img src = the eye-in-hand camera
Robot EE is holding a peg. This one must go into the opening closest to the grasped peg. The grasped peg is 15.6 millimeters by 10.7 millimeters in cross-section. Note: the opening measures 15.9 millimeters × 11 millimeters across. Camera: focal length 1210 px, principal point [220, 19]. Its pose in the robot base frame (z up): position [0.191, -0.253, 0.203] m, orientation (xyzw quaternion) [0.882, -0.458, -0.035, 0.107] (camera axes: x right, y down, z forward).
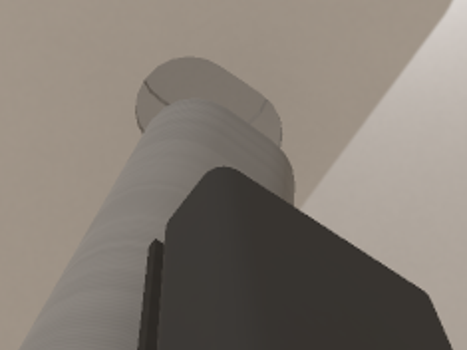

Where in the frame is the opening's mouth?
[209, 122]
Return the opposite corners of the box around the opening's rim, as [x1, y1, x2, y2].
[135, 57, 281, 185]
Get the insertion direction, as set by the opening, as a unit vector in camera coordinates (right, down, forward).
[-0.04, -0.22, 0.97]
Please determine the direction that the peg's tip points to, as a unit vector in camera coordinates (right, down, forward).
[0.08, -0.15, 0.99]
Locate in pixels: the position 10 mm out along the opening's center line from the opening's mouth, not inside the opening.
[212, 154]
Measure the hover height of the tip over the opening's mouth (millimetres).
9.0 mm
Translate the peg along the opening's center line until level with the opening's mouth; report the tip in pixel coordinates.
[214, 138]
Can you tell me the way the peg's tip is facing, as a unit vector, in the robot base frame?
[0.00, -0.13, -0.99]
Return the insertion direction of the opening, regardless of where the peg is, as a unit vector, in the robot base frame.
[0.00, 0.00, -1.00]
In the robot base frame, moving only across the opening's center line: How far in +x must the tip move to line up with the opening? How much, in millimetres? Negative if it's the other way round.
+1.1
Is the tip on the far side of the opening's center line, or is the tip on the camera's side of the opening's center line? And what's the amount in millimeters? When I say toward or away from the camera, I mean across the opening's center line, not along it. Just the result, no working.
Far side, 1.8 mm
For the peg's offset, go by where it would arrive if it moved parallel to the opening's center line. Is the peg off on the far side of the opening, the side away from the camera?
Yes
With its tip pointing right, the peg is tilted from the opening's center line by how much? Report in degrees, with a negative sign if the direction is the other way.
+6
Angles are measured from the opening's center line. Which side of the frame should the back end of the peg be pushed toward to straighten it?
Right
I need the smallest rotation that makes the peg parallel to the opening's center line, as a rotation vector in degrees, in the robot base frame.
[8, 0, 0]
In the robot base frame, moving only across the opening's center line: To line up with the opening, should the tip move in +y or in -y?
+y
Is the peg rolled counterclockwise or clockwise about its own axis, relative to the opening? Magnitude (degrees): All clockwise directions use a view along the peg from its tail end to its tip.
0°
